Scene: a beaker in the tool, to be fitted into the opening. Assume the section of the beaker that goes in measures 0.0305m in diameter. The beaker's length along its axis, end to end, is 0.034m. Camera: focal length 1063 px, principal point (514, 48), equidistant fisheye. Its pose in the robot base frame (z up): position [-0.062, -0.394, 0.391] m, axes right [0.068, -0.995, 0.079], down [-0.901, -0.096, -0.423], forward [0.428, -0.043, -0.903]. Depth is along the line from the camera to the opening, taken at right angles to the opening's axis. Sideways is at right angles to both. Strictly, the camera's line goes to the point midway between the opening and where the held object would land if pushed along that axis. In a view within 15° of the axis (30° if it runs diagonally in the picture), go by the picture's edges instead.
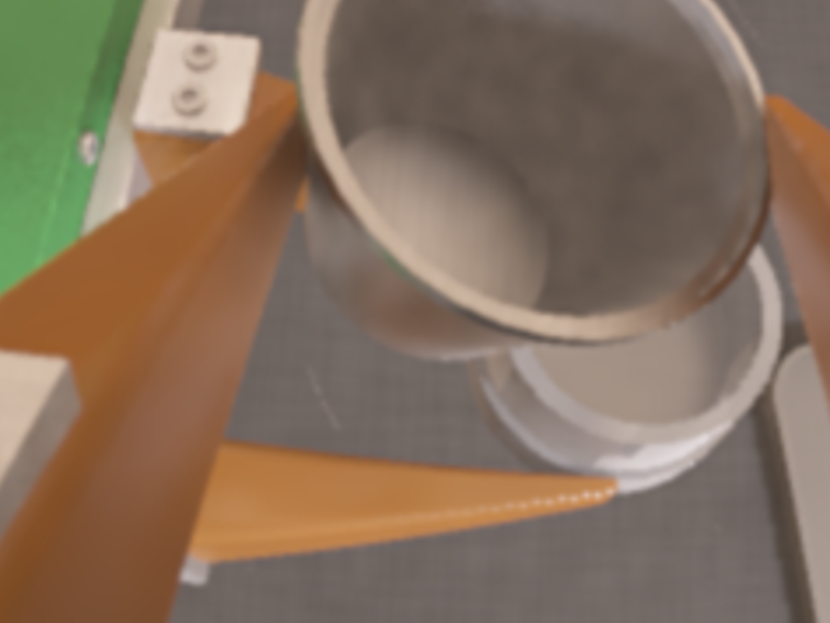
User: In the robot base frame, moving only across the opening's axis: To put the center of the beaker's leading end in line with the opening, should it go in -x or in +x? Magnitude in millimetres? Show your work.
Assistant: Move right ≈ 27.4 mm, along [-0.36, -0.93, 0.00]
Move away from the camera ≈ 11.4 mm, along [0.92, -0.35, -0.18]
x: 27.4 × -0.36 + 11.4 × 0.92 = 0.6 mm
Answer: +x, 0.6 mm

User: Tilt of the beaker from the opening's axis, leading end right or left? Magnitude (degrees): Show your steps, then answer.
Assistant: Leading end at (433, 233)
30 mm back along its center line: (537, 111)
If it were straight, that would be at (461, 97)
The difference has a component of 71.8 px right
At about 10.77 px/mm, that's 71.8 / 10.77 = 6.7 mm
Its tail end leans asin(6.7 / 30) = 13° that way, so its leading end points left
Answer: left, 13 degrees

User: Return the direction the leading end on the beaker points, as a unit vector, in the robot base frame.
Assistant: [-0.17, 0.30, -0.94]

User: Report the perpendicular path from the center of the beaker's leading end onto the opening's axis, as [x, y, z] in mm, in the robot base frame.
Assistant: [0.7, -29.6, -2.0]

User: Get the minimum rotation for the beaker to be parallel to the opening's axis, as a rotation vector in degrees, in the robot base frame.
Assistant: [-14, 0, 2]

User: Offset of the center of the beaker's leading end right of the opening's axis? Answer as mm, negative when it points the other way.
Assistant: -27.4

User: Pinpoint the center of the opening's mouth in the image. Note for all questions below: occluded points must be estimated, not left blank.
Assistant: (644, 302)

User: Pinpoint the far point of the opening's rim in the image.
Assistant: (684, 201)

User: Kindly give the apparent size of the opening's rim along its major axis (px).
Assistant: 252 px

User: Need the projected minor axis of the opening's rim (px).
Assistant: 227 px

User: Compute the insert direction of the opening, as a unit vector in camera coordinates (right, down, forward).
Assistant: [-0.15, 0.57, 0.81]

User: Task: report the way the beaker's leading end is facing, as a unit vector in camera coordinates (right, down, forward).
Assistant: [-0.38, 0.52, 0.76]

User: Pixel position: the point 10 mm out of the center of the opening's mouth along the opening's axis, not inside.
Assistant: (664, 274)

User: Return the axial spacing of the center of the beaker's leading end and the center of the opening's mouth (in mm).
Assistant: 16.7 mm

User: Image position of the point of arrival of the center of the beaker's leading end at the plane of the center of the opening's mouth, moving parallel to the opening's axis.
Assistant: (422, 286)
